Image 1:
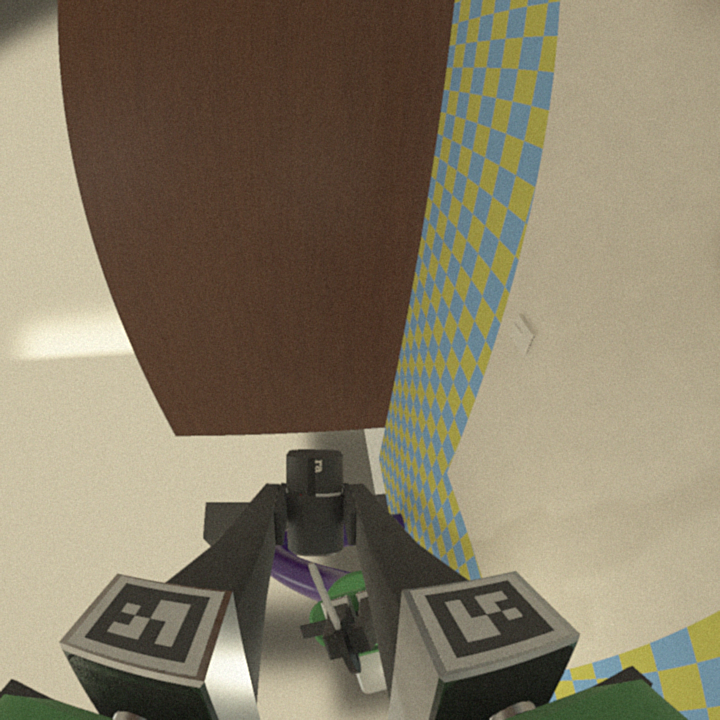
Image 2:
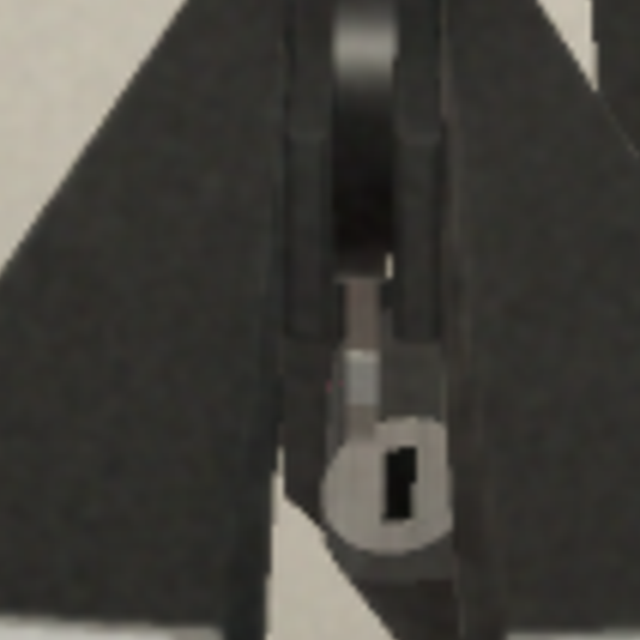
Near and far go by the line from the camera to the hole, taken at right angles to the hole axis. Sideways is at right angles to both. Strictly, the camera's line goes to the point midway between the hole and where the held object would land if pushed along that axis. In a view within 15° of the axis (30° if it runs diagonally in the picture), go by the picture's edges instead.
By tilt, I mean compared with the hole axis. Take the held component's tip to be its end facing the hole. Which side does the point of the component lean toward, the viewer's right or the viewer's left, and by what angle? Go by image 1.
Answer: The viewer's left, 18°
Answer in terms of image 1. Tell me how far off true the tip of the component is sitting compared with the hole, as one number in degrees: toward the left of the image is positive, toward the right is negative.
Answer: 18°
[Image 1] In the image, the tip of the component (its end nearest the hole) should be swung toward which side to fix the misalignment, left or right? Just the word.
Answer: right
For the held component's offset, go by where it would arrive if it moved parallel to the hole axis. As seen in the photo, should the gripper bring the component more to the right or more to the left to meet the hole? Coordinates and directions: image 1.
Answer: It should bring it more to the left.
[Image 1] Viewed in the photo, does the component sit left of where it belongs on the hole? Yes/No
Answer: No
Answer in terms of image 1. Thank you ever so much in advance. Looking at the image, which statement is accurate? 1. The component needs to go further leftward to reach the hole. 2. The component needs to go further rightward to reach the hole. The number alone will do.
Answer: 1
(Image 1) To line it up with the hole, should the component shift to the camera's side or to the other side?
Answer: the camera's side
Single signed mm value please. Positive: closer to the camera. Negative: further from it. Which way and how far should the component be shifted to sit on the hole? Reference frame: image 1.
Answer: 2
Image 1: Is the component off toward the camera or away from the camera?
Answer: away from the camera
